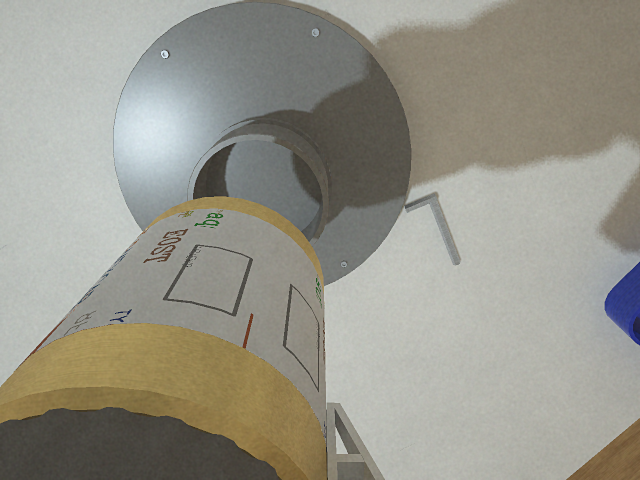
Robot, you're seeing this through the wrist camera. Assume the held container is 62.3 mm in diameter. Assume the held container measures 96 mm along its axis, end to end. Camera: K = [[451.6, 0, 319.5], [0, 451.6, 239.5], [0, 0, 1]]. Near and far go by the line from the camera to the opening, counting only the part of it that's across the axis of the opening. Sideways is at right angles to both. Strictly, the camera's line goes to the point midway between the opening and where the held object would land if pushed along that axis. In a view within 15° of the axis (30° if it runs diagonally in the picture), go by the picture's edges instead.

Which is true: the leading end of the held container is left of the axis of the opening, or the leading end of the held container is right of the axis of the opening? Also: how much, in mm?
Right, 0.5 mm

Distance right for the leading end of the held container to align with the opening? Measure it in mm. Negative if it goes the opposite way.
-0.5

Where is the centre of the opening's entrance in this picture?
(258, 205)

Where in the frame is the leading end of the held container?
(228, 285)

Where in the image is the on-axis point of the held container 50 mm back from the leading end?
(187, 395)

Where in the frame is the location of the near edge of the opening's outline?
(281, 145)

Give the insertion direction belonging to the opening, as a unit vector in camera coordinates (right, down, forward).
[0.00, -0.40, 0.92]

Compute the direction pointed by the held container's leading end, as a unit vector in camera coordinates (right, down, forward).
[0.00, -0.41, 0.91]

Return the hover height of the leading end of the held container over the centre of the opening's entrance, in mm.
79.7 mm

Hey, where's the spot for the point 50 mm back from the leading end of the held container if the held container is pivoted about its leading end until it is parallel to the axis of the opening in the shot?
(187, 394)

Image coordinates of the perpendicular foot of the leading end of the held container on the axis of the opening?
(227, 285)

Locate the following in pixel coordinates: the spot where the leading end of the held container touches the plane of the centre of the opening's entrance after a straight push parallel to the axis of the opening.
(259, 205)
